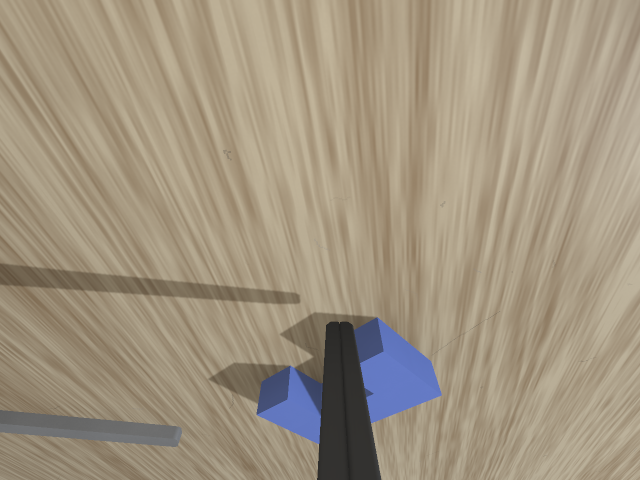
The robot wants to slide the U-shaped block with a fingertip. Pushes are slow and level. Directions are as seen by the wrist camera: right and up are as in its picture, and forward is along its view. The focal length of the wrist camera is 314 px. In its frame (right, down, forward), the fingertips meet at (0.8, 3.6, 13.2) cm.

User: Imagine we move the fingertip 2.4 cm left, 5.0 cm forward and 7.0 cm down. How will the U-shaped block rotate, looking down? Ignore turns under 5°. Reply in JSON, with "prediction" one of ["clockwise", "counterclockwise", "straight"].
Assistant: {"prediction": "counterclockwise"}

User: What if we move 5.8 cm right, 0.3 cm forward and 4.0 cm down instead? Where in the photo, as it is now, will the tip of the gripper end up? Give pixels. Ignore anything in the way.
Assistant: (474, 417)

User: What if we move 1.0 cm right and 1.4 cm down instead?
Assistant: (362, 358)

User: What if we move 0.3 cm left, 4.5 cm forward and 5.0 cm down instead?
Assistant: (328, 393)

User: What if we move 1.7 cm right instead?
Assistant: (379, 326)
